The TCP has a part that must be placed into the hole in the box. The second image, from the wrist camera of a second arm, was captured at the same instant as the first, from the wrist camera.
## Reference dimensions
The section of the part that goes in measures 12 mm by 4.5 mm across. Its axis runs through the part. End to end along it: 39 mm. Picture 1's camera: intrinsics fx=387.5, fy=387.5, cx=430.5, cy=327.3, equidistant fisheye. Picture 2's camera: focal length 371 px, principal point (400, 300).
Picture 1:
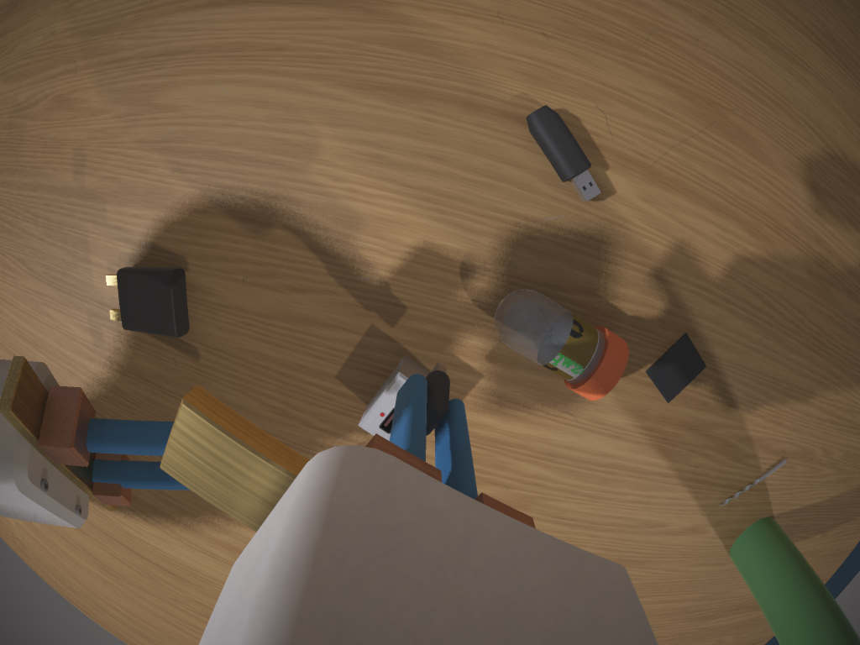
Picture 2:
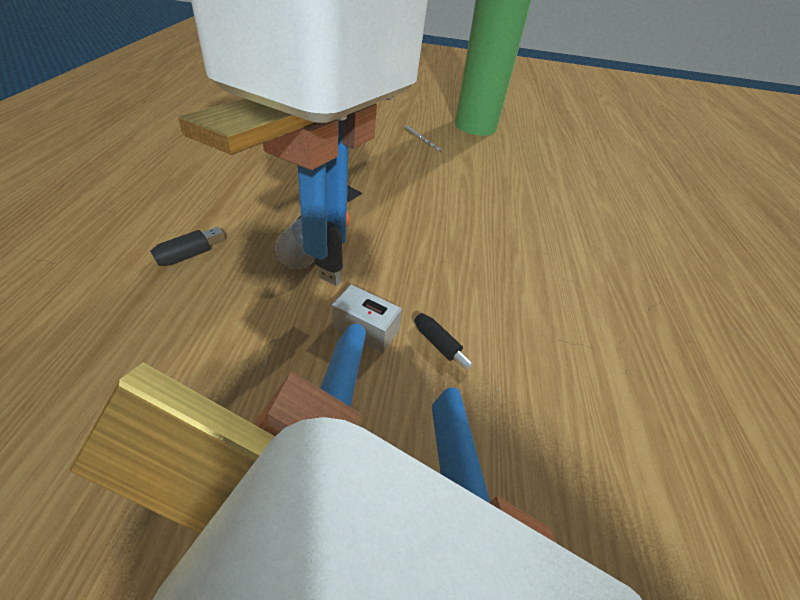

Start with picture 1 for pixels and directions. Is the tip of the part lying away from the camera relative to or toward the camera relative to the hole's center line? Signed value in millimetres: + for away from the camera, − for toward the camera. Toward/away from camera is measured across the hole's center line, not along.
-28.3
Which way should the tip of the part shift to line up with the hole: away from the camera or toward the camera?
Away
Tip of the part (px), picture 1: (434, 375)
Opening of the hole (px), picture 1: (391, 420)
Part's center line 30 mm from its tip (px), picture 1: (428, 409)
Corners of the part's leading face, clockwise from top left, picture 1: (438, 361), (447, 368), (430, 388), (421, 382)
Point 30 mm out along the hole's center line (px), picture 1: (379, 458)
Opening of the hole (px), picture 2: (374, 306)
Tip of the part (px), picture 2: (330, 279)
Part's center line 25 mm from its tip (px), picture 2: (327, 246)
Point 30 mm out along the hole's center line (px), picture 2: (376, 267)
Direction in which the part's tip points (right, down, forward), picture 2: [-0.08, 0.66, 0.74]
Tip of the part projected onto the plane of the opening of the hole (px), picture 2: (330, 283)
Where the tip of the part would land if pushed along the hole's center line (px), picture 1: (434, 372)
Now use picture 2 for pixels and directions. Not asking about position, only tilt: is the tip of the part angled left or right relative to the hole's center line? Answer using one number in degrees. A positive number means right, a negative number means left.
0
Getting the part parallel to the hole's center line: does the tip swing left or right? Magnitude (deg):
0°
